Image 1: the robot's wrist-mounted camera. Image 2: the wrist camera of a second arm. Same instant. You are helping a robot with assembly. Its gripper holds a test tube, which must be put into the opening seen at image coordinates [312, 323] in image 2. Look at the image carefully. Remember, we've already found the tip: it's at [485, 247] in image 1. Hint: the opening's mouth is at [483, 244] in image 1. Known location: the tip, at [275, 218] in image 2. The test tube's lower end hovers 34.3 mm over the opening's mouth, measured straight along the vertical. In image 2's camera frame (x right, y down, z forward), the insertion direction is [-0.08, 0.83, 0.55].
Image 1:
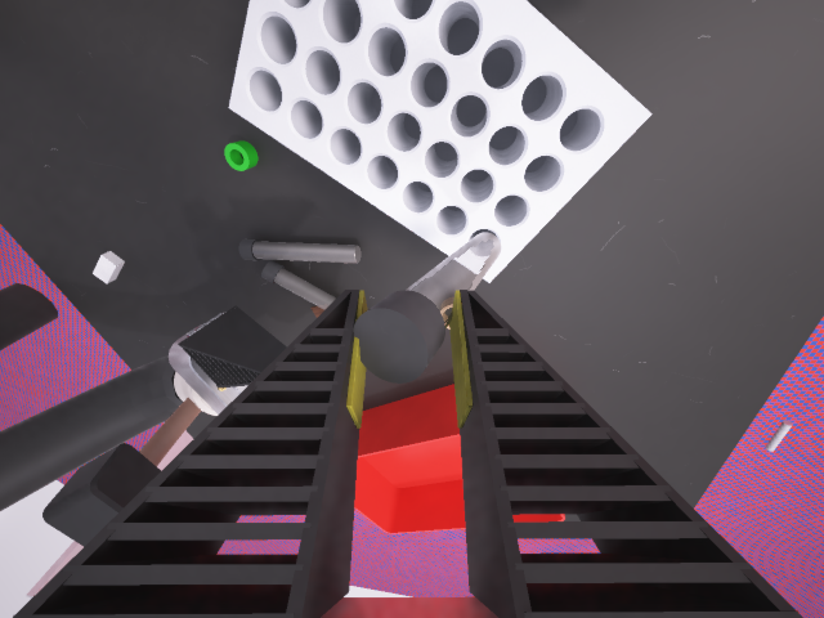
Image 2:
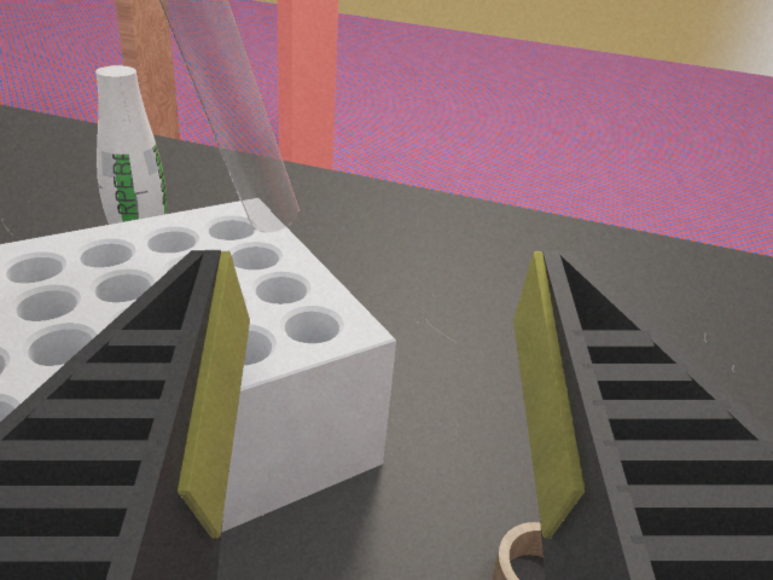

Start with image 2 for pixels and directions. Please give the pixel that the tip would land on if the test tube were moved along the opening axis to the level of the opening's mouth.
[277, 312]
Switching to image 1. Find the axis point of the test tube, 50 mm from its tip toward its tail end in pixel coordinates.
[457, 276]
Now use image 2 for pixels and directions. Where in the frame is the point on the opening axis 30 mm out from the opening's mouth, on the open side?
[313, 242]
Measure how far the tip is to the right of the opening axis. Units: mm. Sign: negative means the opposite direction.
-11
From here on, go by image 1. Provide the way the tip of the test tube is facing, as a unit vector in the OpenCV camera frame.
[0.40, -0.37, 0.84]
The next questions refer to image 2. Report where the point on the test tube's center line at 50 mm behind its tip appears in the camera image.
[215, 57]
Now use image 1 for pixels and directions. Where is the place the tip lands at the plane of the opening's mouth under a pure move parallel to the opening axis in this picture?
[485, 222]
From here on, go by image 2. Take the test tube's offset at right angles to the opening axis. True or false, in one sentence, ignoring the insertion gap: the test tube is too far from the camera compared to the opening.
True, it is too far from the camera.
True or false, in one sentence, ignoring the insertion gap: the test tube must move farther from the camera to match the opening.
False, it must not move farther from the camera.
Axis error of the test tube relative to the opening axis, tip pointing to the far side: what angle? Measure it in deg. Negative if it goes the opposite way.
6
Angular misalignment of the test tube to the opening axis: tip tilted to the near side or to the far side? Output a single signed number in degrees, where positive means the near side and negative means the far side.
-6
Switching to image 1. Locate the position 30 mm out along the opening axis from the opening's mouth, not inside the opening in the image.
[483, 267]
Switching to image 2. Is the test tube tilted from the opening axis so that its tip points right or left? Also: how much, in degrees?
Right, 17°
